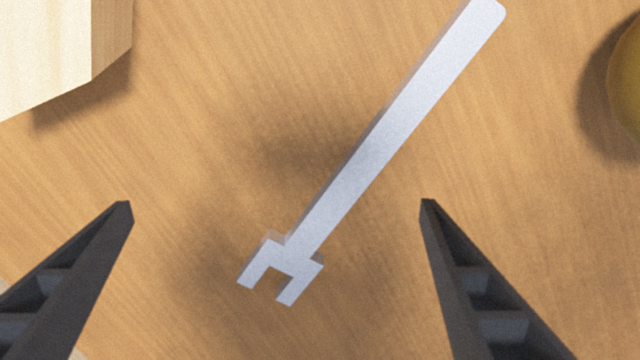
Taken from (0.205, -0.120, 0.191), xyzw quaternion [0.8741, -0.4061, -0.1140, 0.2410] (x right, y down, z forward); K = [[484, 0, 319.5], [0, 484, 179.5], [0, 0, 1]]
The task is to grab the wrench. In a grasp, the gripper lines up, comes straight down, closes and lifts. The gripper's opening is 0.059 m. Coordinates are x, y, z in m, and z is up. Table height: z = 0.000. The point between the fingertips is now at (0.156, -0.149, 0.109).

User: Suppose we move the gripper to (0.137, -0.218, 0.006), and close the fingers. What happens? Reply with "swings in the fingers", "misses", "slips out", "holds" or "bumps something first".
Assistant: bumps something first

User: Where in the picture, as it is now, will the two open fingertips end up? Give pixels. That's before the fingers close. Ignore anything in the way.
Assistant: (325, 188) and (457, 187)

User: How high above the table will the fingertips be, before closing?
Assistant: 0.006 m
